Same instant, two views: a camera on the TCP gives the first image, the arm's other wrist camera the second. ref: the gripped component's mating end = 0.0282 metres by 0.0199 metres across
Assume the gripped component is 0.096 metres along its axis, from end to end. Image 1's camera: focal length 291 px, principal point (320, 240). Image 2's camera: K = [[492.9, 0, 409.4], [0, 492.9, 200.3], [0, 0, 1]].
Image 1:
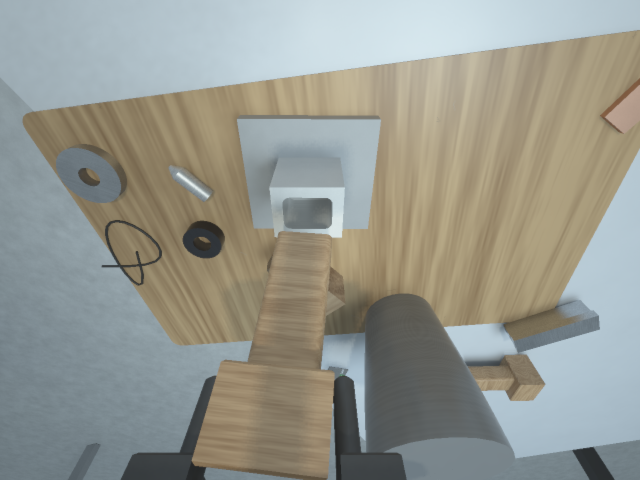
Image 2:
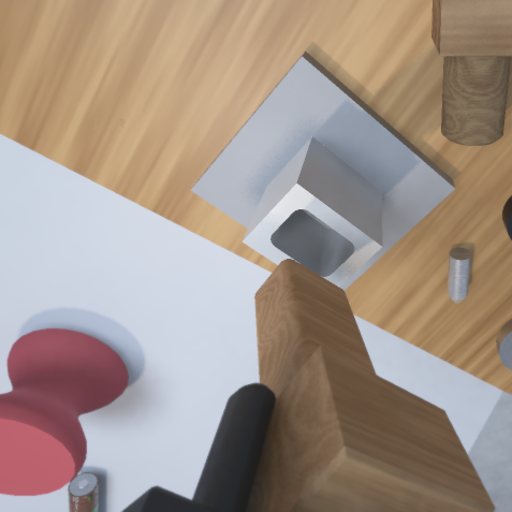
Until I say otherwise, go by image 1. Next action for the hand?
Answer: Swing the gripped component's tail end 4° right and 16° to the near side, pivoting on its tip. Then push it straight in.
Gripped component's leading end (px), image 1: (305, 244)
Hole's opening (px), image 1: (307, 213)
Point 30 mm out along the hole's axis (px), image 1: (305, 242)
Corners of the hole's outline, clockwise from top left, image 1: (281, 197), (332, 197), (331, 228), (284, 228)
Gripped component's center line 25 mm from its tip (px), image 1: (298, 285)
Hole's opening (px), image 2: (313, 244)
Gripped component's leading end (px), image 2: (301, 296)
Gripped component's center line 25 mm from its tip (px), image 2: (310, 336)
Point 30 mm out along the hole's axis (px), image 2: (303, 290)
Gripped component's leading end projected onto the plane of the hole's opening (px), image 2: (312, 245)
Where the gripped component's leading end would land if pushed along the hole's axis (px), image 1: (307, 213)
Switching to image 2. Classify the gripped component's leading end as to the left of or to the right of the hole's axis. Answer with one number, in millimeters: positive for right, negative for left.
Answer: 0
